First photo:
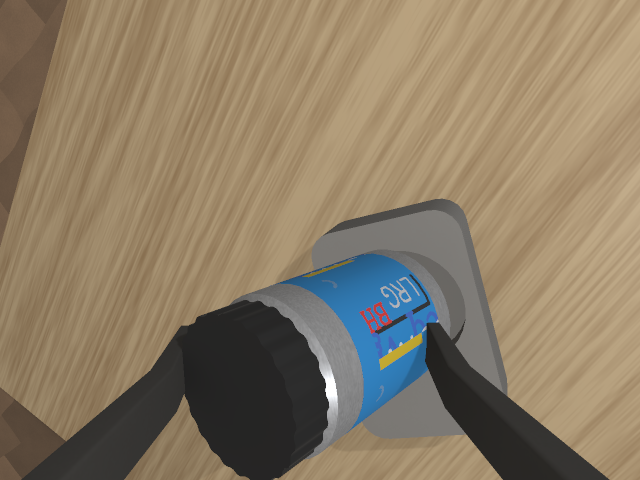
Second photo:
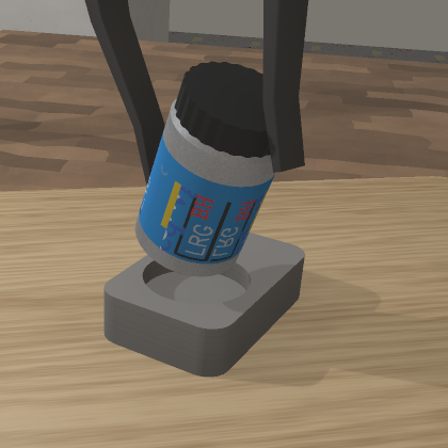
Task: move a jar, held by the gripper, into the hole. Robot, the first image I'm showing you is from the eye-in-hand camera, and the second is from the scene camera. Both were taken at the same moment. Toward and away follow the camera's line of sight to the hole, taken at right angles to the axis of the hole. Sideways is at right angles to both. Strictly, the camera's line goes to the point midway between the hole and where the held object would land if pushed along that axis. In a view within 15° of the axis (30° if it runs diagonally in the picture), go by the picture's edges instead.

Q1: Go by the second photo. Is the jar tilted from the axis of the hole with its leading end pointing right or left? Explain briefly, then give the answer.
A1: Leading end at (186, 240)
50 mm back along its center line: (219, 152)
If it were straight, that would be at (192, 132)
The difference has a component of 27.8 px right
At about 2.43 px/mm, that's 27.8 / 2.43 = 11.4 mm
Its tail end leans asin(11.4 / 50) = 13° that way, so its leading end points left
Answer: Left
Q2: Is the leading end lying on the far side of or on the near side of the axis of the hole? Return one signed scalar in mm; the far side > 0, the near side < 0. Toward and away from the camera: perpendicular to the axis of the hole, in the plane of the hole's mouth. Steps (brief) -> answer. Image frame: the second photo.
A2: The second photo: leading end at (186, 240), hole at (196, 276)
The first photo: leading end at (393, 311), hole at (402, 309)
Let g be the gap along the axis, d the offset away from the second photo's camera, and s the offset to the right in the second photo
s ≈ -5.6 mm
In the second photo it looks 16.0 mm out along the axis: 0.88 g + 0.47 d = 16.0
In the first photo it looks -2.7 mm across the axis (right is positive): 0.92 d - 0.38 s = -2.7
Solving: g = 21.0 mm, d = -5.2 mm
Answer: -5.2
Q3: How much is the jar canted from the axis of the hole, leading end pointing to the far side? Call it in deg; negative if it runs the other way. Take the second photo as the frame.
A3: 16
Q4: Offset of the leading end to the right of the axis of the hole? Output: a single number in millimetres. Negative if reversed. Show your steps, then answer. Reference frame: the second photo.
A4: Leading end at (186, 240), hole at (196, 276)
Gap along the axis ≈ 20.9 mm
Pushed straight in, it lands at (184, 281)
Its miss has a component of 12.1 px left
Scale that way ≈ 2.15 px/mm
Offset = 12.1 / 2.15 = 5.6 mm
Answer: -5.6
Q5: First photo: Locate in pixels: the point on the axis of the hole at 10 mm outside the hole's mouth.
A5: (397, 319)
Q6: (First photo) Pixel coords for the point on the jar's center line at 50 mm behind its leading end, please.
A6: (302, 359)
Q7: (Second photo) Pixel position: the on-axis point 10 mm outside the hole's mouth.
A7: (197, 257)
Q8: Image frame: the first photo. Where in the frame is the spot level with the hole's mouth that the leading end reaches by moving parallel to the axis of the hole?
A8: (403, 292)
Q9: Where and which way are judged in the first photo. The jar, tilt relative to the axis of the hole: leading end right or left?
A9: Right
